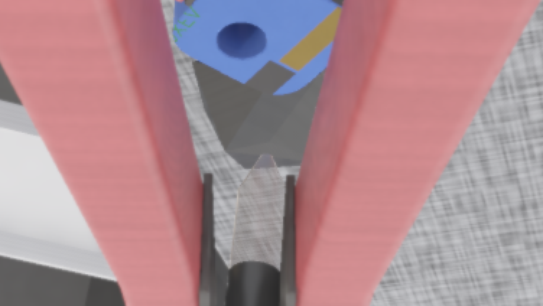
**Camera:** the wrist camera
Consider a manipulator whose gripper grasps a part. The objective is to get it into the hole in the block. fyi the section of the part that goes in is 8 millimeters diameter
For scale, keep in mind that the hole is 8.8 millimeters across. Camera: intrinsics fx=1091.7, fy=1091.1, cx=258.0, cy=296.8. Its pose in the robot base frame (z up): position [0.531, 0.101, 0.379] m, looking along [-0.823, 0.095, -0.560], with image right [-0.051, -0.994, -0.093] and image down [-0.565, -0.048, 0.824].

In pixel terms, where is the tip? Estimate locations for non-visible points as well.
(266, 157)
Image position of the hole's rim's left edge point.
(216, 41)
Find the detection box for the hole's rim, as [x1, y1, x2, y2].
[216, 23, 267, 59]
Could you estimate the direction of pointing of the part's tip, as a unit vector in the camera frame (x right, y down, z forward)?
[0.08, -0.86, 0.51]
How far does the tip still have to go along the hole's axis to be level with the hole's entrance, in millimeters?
25.1 mm
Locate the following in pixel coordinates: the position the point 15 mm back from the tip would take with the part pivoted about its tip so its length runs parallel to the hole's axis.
(266, 234)
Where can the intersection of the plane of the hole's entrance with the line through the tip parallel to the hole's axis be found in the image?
(267, 42)
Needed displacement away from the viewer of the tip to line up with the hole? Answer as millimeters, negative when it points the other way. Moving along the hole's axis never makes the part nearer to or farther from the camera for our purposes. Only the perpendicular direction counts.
0.0
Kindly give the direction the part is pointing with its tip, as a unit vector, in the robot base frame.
[0.06, 0.01, -1.00]
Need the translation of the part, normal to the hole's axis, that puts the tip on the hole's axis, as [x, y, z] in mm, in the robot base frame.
[0.3, 4.4, 0.4]
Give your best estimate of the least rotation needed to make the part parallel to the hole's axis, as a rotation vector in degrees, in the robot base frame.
[4, 0, 0]
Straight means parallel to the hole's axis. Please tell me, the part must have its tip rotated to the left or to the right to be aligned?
To the left.
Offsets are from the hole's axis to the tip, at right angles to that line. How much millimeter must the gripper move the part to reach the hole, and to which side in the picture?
4.4 mm to the left
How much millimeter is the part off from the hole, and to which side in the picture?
4.4 mm to the right
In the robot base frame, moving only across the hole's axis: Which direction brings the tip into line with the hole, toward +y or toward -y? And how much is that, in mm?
4.4 mm +y
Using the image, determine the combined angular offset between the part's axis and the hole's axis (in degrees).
4
